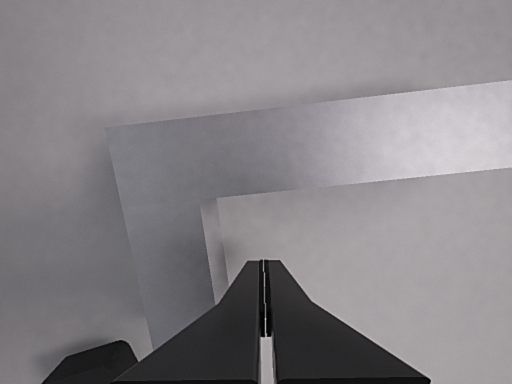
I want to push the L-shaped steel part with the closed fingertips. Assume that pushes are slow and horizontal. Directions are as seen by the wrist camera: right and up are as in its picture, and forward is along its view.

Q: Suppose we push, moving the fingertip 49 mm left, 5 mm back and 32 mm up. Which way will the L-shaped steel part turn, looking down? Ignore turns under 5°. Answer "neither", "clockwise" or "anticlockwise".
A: clockwise

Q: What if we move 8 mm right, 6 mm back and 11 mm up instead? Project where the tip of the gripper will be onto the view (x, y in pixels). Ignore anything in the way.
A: [285, 249]

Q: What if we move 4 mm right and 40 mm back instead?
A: [285, 321]

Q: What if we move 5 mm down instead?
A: [263, 282]

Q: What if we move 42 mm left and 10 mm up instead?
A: [163, 247]

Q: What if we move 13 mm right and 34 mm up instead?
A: [294, 190]
